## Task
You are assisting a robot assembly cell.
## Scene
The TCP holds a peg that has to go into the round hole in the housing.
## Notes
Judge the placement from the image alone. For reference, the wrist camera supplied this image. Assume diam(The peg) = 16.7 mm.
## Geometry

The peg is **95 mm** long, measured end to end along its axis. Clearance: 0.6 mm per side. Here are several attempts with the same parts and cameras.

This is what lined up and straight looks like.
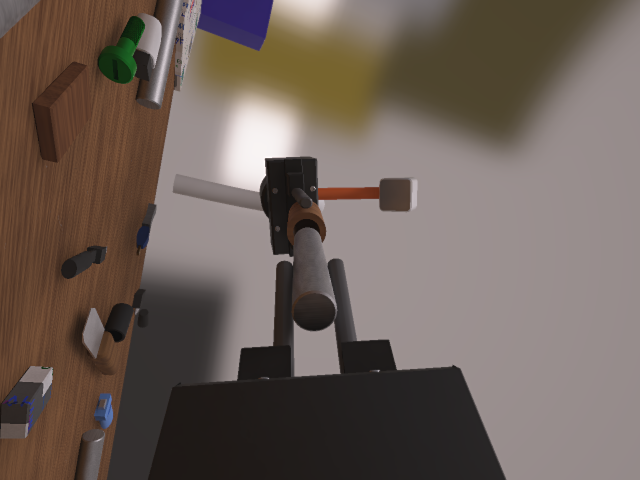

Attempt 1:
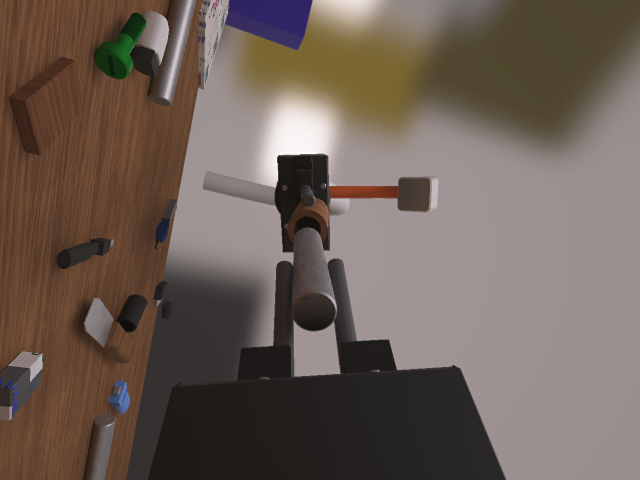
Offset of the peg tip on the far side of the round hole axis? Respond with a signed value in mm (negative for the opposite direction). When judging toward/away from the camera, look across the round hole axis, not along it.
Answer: 2.1
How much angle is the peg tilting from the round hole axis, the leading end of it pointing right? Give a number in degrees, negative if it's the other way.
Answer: -6

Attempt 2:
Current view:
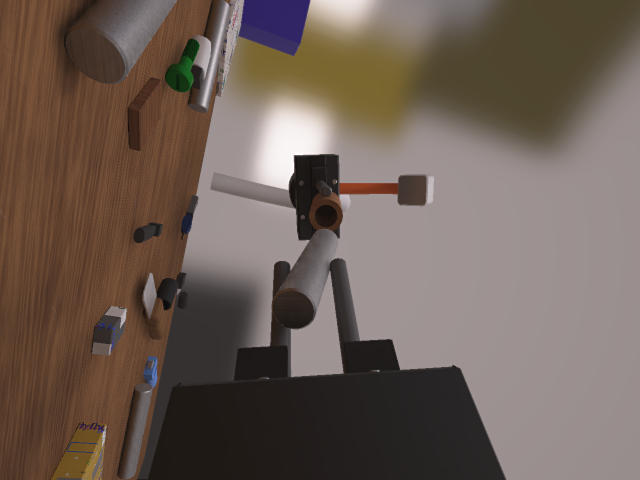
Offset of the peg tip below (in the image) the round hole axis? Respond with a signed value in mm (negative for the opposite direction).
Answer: 2.6
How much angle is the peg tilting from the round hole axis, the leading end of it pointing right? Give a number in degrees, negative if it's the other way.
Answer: 6

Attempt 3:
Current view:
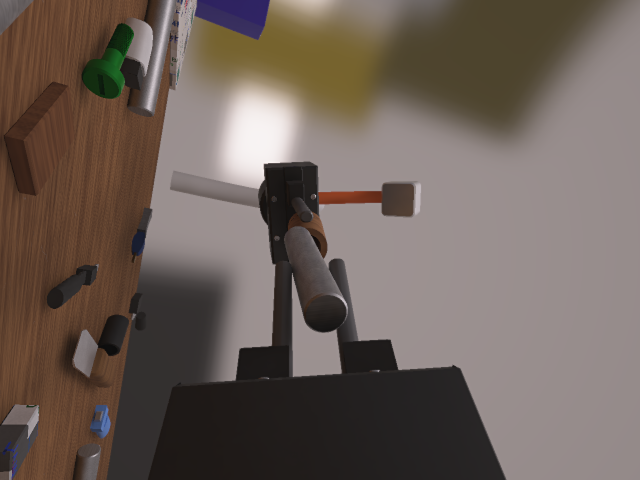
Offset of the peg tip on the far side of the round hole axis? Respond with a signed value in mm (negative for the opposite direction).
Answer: -8.5
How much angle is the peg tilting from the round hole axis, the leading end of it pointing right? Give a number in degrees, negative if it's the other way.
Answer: -6

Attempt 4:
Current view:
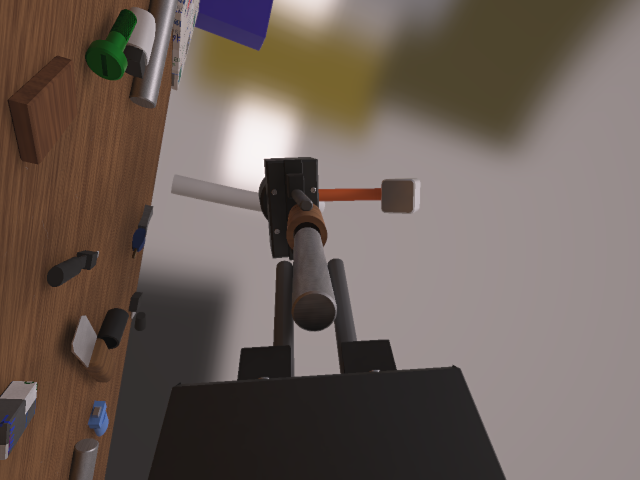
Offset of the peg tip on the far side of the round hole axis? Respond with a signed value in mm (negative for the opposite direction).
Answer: 0.0
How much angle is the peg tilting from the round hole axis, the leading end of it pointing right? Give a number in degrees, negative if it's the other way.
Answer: 0

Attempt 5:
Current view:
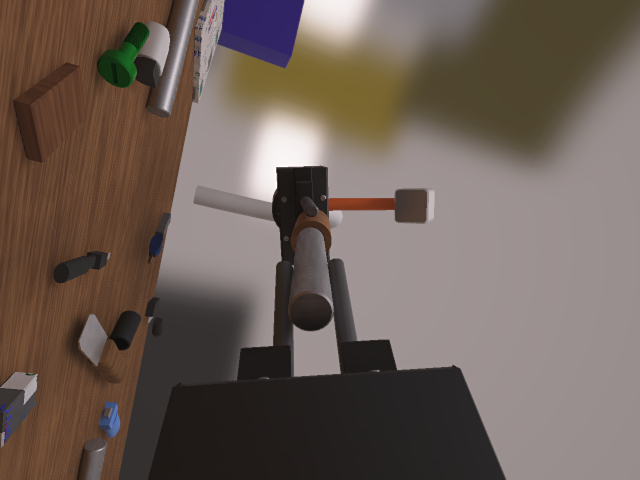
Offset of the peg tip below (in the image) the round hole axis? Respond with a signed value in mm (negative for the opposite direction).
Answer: -2.8
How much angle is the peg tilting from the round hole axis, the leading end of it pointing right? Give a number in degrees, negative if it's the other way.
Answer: -2

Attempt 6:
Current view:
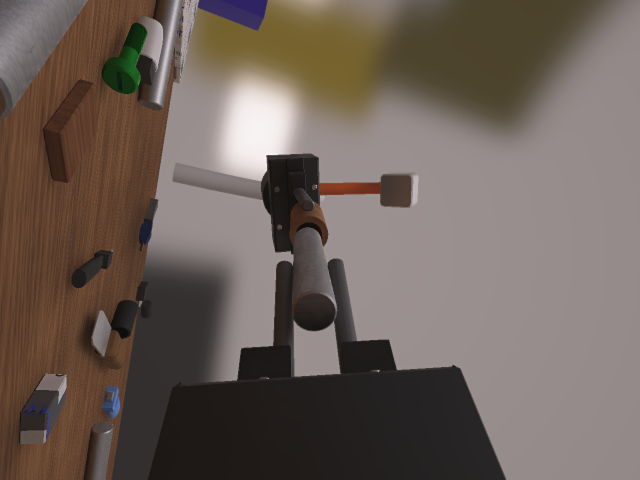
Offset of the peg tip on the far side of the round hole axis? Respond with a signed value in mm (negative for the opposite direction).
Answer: -4.2

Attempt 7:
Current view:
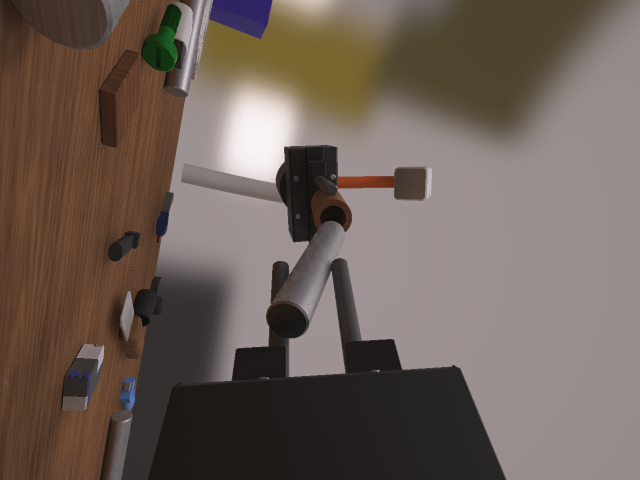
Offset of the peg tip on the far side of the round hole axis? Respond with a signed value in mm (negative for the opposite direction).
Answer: 0.7
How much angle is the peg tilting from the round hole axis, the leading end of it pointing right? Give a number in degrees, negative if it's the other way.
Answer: 16
